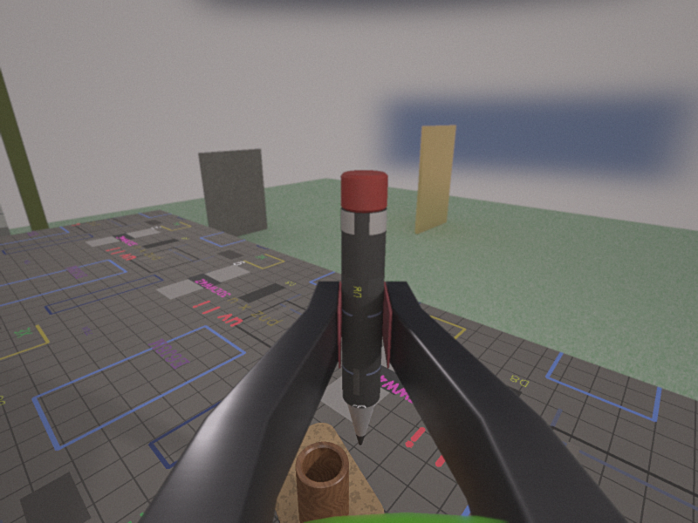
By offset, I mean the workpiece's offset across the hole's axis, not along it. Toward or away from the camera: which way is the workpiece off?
Away from the camera
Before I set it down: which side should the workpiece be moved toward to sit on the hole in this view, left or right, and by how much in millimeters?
Left, 17.5 millimeters
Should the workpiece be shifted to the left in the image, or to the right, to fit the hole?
It should be shifted to the left.
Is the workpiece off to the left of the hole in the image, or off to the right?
It's off to the right.
